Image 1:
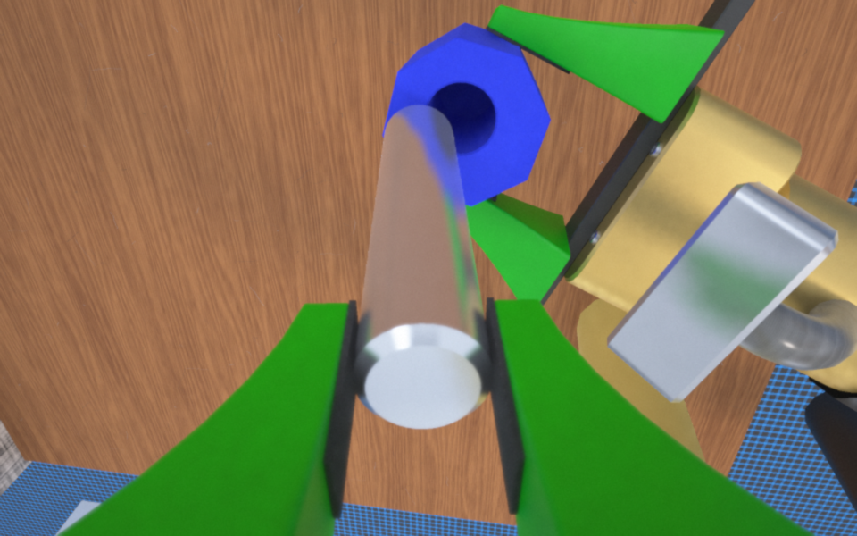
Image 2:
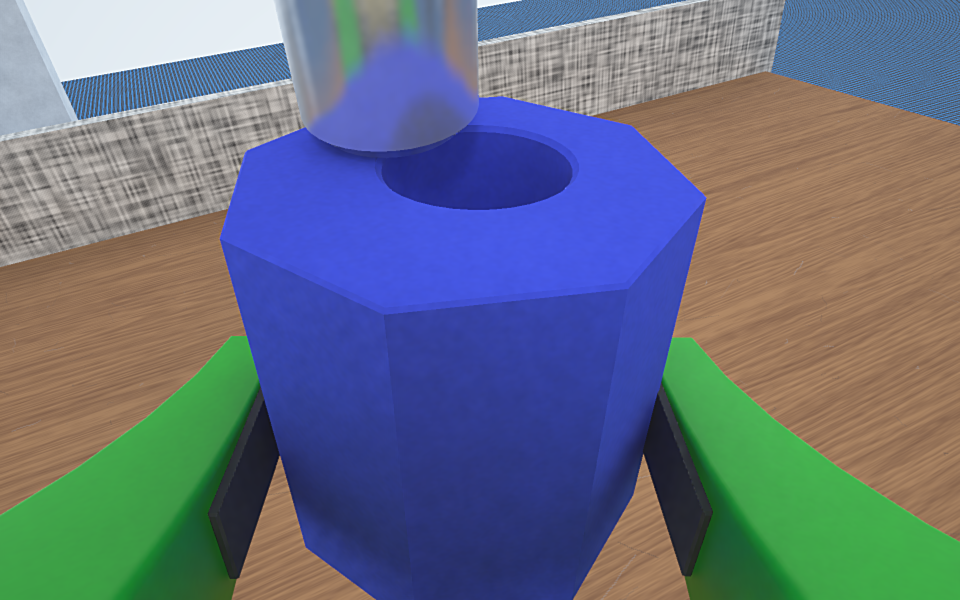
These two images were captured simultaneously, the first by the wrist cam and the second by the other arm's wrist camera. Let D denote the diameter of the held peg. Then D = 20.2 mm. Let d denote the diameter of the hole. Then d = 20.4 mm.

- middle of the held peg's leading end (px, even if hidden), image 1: [418, 137]
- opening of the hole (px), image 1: [460, 119]
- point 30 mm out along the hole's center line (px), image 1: [453, 149]
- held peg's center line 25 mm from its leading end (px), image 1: [419, 171]
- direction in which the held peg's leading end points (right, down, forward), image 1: [-0.02, -0.54, 0.84]
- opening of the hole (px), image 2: [477, 161]
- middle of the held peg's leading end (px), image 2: [392, 120]
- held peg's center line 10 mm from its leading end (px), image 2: [382, 33]
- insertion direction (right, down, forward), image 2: [-0.01, 0.81, 0.59]
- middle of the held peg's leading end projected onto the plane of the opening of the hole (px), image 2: [393, 131]
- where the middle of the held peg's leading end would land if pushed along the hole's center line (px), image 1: [419, 135]

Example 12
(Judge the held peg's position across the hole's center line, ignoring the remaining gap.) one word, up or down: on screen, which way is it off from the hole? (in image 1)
down

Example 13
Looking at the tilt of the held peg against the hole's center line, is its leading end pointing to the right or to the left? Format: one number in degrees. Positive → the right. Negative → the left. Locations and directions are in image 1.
-7.1

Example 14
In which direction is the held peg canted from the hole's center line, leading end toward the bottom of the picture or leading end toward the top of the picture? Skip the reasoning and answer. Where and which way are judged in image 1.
up

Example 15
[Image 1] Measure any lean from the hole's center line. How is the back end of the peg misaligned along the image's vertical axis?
Tilted down

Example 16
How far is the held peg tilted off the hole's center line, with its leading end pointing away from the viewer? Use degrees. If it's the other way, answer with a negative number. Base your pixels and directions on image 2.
+8.4

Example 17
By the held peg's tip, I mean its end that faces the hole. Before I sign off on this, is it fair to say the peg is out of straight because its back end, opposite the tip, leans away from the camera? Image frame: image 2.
No
